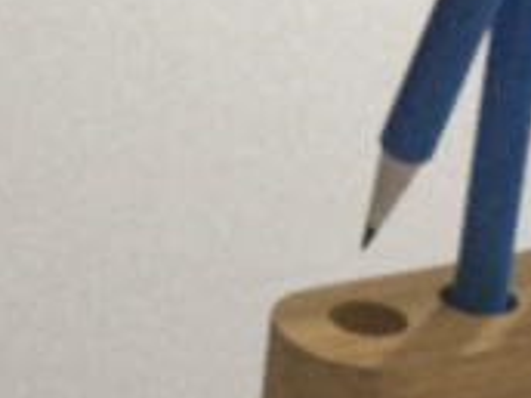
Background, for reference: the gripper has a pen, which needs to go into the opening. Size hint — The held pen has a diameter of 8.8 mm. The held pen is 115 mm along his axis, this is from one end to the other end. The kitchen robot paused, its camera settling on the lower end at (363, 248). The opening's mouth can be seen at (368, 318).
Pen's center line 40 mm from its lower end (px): (448, 45)
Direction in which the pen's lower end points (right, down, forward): [-0.24, 0.71, 0.66]
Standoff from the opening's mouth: 1.28 cm
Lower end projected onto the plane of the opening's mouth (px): (353, 323)
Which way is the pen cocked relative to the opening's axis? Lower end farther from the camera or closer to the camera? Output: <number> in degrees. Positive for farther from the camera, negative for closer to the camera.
+13
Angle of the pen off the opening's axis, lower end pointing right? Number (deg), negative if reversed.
-12
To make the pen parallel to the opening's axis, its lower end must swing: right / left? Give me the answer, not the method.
Right
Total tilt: 18°
